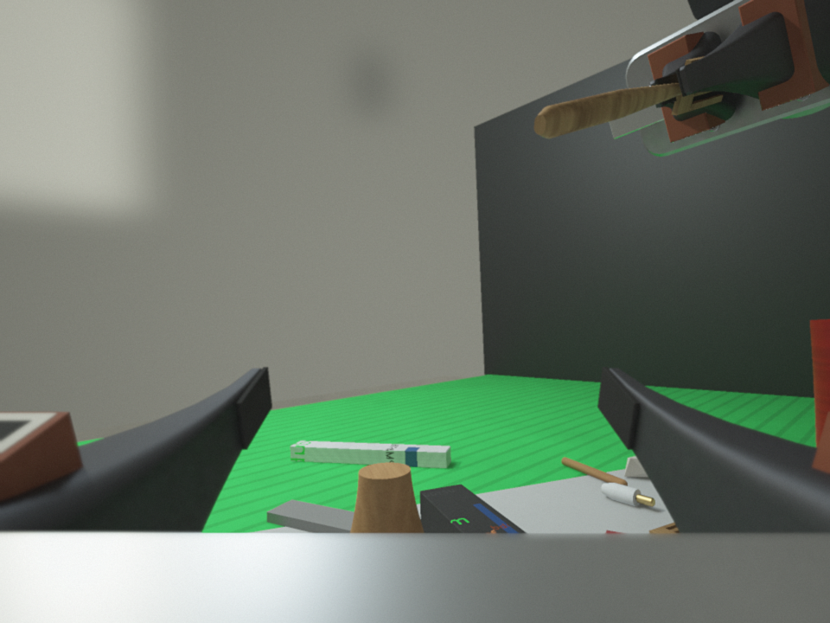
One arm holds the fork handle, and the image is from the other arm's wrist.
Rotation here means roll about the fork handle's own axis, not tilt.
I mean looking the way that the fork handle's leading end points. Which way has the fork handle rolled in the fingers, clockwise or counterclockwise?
counterclockwise
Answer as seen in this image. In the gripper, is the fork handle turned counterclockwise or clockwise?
clockwise
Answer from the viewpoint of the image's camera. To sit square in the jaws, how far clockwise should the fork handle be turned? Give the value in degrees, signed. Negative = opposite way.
-30
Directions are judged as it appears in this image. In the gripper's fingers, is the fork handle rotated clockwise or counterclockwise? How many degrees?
clockwise, 30°
